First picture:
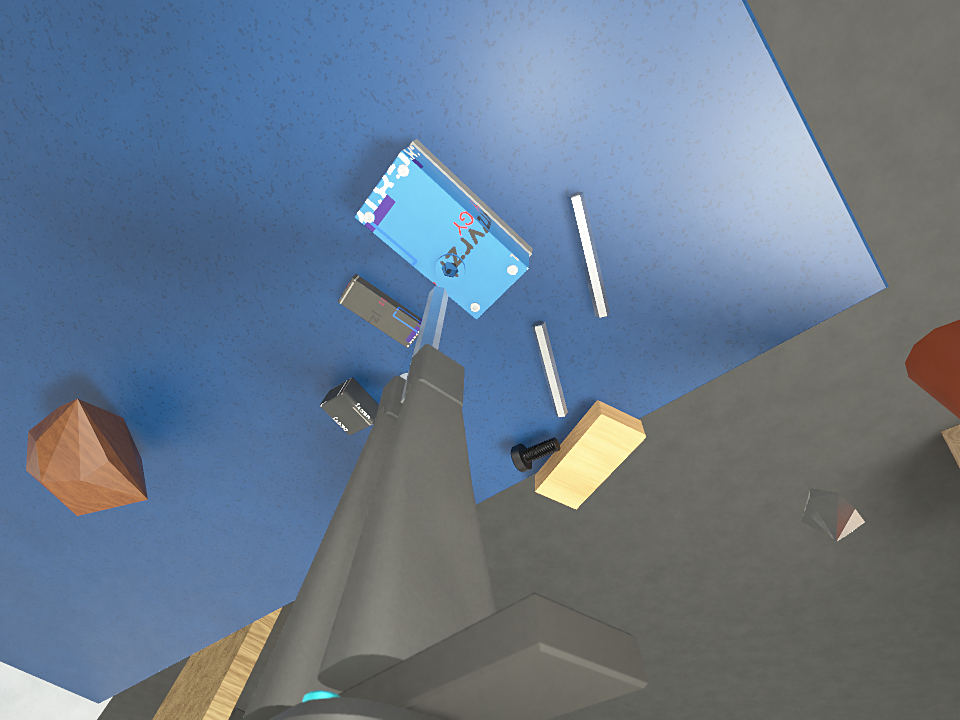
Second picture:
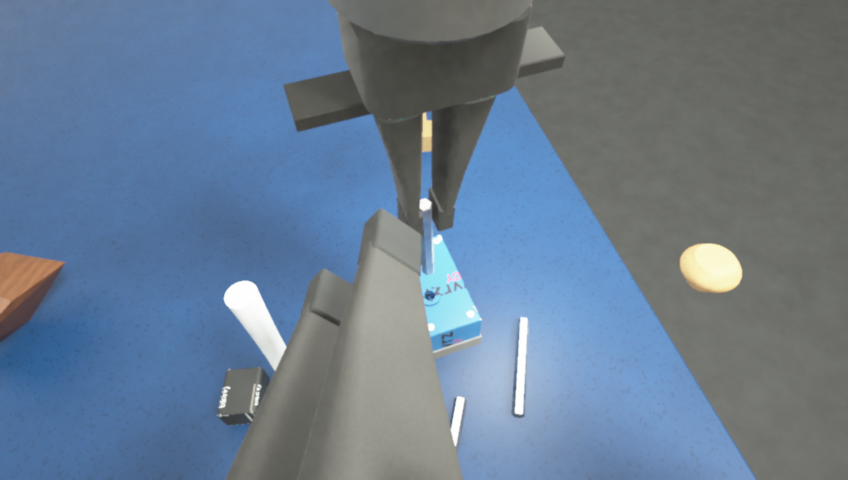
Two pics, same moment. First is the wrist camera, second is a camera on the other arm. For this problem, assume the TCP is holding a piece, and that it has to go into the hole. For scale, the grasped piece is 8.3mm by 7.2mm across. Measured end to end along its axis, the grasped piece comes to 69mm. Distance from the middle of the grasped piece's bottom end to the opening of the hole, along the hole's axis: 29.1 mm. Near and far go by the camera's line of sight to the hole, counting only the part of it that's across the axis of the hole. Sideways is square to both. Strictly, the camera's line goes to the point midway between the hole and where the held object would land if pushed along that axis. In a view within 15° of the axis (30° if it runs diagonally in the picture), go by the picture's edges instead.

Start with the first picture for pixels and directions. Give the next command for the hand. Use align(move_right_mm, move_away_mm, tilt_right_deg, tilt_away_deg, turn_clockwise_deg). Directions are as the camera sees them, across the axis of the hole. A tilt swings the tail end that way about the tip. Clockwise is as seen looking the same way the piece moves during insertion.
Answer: align(0.0, 0.0, -6, -4, 1)
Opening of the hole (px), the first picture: (450,269)
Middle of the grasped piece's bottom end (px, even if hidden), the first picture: (439,293)
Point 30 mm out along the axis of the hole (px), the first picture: (438,294)
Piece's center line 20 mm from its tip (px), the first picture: (433,318)
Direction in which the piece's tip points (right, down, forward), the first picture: [0.04, -0.62, 0.78]
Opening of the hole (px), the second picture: (429,295)
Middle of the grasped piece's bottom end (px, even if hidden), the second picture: (428,270)
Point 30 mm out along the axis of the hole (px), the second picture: (428,269)
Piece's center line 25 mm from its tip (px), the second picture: (426,249)
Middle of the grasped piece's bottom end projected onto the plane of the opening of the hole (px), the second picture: (429,295)
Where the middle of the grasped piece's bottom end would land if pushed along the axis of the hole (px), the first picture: (450,269)
